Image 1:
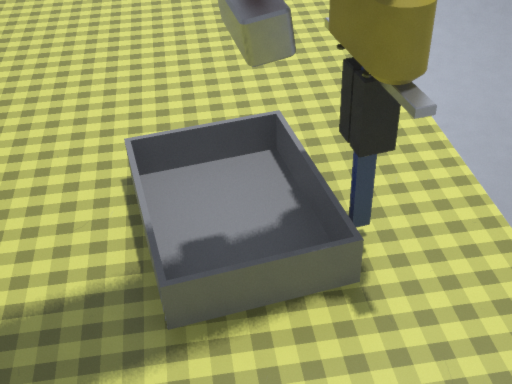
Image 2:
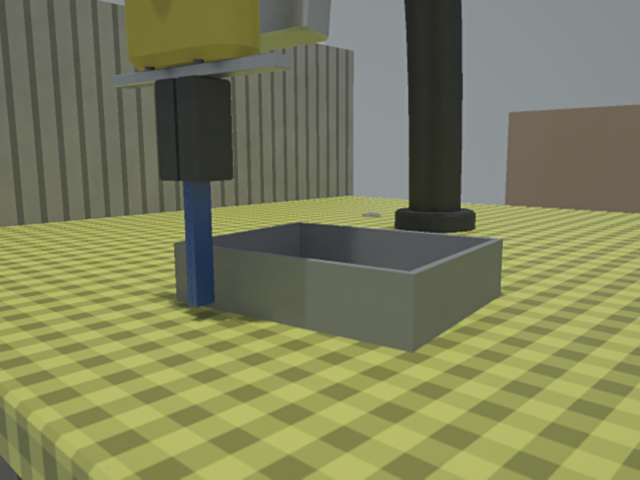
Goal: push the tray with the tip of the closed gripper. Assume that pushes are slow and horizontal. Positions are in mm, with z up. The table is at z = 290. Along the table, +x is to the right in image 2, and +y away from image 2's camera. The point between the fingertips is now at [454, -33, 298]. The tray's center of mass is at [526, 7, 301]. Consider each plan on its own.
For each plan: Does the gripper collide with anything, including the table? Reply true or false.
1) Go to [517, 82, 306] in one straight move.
true
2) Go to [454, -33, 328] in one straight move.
false
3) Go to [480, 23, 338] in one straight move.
true
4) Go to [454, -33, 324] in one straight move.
false
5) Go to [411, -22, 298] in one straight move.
false
